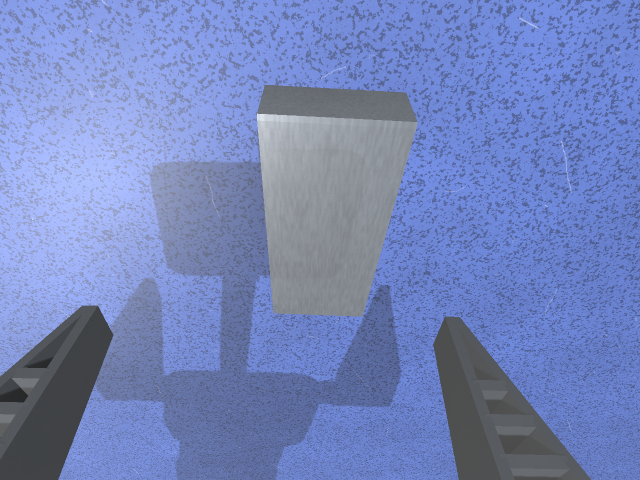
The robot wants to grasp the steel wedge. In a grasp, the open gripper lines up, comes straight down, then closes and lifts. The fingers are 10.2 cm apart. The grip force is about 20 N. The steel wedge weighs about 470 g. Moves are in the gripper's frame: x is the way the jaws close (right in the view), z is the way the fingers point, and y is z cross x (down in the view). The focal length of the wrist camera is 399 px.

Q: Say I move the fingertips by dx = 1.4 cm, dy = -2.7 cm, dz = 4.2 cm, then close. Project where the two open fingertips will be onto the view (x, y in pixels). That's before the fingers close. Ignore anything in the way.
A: [171, 171] and [471, 183]

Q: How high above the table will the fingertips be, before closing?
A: 1.0 cm

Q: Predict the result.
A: It's held firmly, and lifts cleanly.
